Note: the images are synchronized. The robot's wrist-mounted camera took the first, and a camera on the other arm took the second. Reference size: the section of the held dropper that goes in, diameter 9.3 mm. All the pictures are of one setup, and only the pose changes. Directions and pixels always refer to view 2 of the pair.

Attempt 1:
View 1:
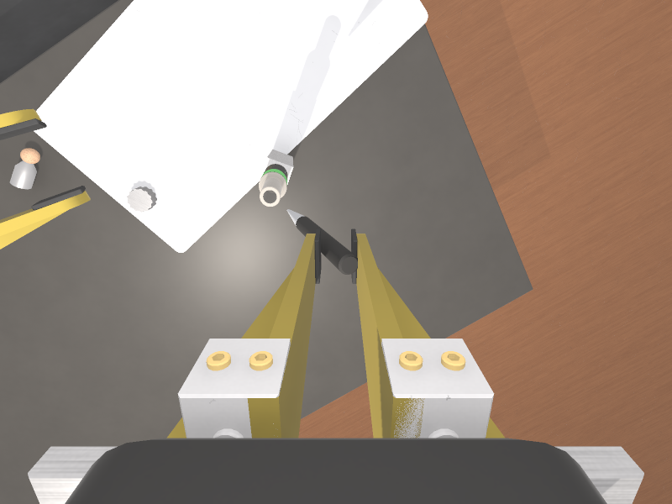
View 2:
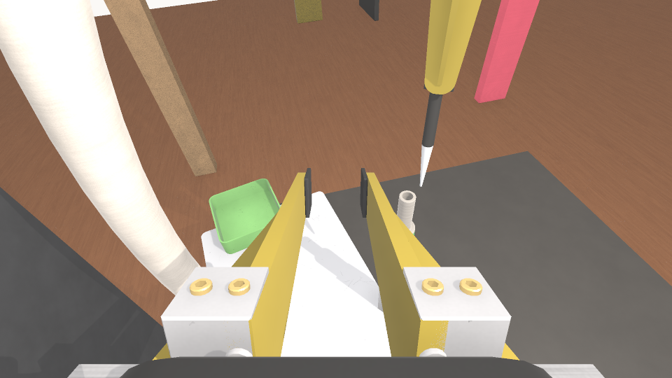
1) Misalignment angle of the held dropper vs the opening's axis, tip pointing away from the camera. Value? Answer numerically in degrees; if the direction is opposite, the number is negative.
-13.7
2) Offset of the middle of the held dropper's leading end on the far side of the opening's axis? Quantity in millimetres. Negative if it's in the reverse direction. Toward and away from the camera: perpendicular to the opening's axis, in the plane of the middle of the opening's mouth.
+12
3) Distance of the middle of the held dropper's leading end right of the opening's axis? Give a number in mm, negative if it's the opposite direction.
+10
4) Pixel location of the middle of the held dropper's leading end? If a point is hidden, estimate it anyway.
[420, 186]
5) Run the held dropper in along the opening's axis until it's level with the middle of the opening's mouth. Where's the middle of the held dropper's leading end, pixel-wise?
[420, 188]

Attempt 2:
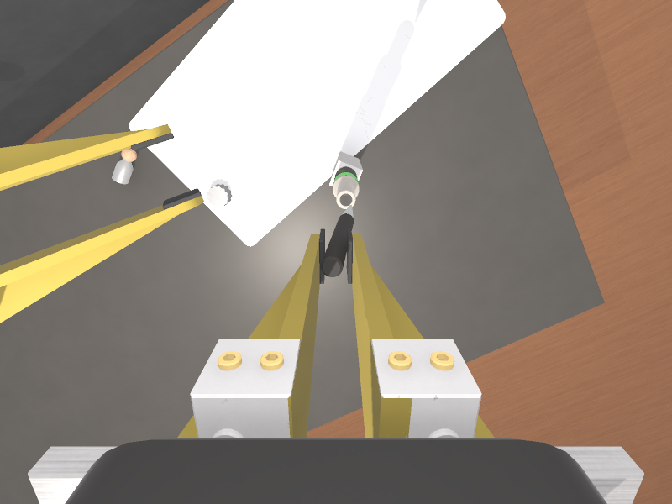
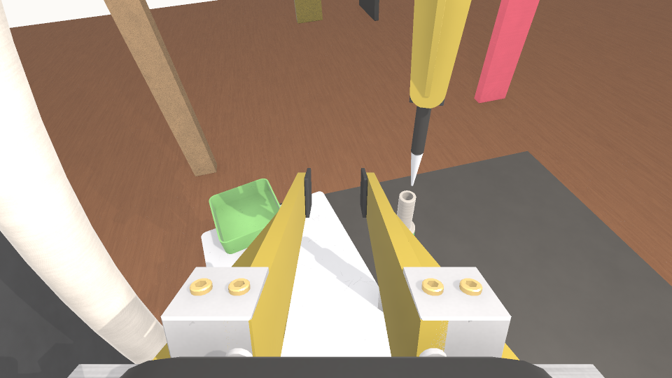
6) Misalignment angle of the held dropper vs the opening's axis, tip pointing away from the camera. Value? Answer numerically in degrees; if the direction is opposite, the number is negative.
+4.9
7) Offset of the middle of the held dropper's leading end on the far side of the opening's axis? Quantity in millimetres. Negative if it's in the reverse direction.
+4
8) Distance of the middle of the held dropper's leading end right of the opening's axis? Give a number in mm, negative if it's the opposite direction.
+2
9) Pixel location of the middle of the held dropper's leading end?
[412, 185]
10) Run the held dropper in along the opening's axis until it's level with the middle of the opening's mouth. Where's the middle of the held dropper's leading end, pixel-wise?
[410, 193]
